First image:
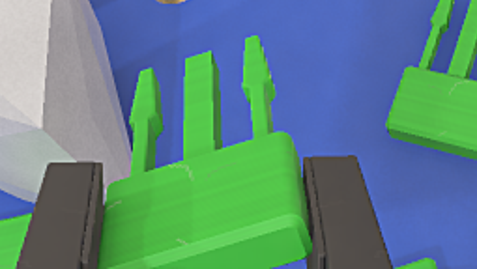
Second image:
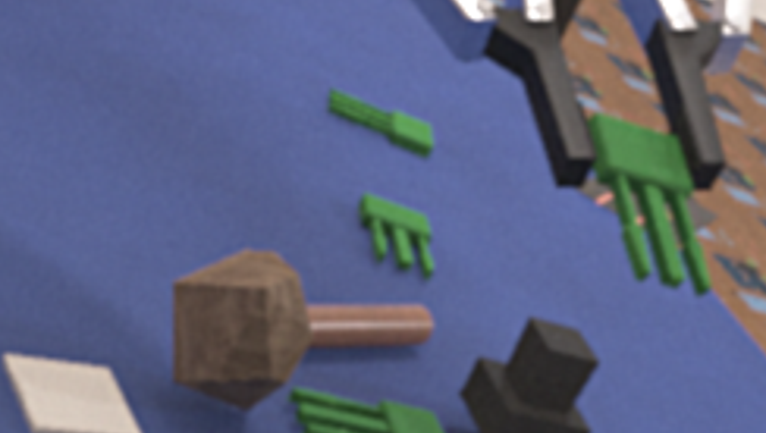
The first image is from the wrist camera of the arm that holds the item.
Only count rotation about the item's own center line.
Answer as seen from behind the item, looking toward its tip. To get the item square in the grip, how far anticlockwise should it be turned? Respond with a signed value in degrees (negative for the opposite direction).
-18
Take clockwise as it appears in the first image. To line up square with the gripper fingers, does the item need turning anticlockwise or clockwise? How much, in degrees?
18° clockwise
